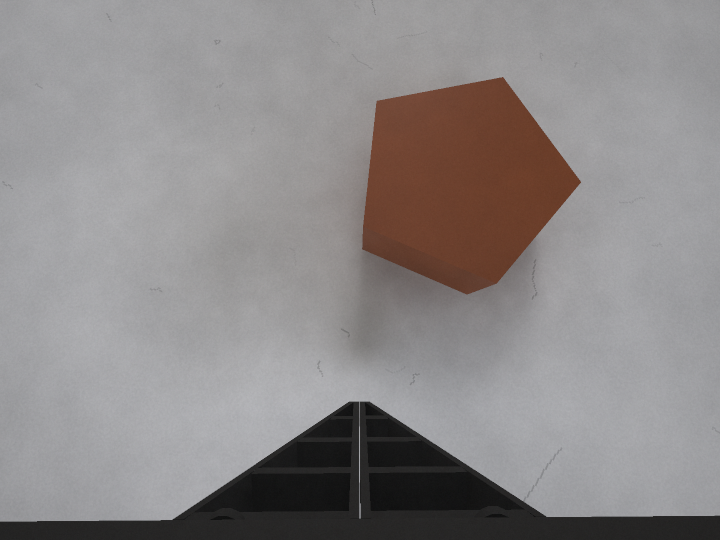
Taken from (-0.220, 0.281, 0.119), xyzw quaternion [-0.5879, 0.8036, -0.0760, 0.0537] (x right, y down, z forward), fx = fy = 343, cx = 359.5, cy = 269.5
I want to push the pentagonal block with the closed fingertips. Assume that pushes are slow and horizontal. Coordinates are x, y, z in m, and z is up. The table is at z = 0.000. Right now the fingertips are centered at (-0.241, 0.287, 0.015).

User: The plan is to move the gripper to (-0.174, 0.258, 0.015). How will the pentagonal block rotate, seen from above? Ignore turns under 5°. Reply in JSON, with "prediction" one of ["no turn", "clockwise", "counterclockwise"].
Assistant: {"prediction": "clockwise"}

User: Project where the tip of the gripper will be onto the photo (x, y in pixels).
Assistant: (382, 174)

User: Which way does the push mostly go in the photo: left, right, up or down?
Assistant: up

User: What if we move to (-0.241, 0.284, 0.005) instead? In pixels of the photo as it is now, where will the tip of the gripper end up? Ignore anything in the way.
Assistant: (367, 401)

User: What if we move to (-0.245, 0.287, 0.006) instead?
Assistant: (363, 417)

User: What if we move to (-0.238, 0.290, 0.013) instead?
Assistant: (347, 403)

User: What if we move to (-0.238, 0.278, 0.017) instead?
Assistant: (385, 390)
